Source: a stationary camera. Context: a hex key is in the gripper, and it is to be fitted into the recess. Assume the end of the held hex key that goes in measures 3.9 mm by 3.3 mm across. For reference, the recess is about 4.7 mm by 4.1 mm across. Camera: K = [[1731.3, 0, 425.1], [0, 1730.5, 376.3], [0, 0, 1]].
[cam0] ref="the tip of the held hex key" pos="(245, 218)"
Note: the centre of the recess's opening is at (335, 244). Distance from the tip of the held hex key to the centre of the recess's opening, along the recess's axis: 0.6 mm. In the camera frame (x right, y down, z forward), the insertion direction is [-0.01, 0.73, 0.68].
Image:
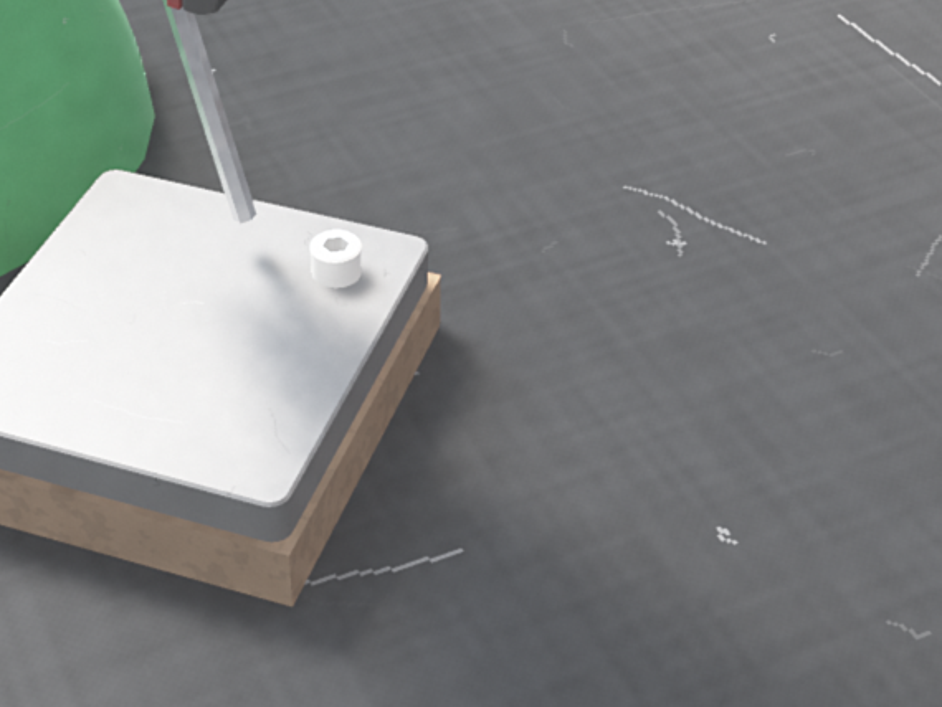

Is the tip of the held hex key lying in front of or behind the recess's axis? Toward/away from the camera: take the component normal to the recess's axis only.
behind
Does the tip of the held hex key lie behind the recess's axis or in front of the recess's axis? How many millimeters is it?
7.3 mm behind
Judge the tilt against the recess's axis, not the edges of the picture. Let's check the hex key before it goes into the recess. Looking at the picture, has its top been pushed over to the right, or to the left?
Left
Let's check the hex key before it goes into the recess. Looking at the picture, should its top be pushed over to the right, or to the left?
Right
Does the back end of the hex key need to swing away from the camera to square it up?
No
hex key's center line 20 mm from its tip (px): (210, 108)
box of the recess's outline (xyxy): [321, 236, 349, 253]
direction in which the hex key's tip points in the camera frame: [0.21, 0.80, 0.56]
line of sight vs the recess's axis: 51.5°
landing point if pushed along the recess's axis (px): (245, 221)
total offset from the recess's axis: 15.9 mm
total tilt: 14.9°
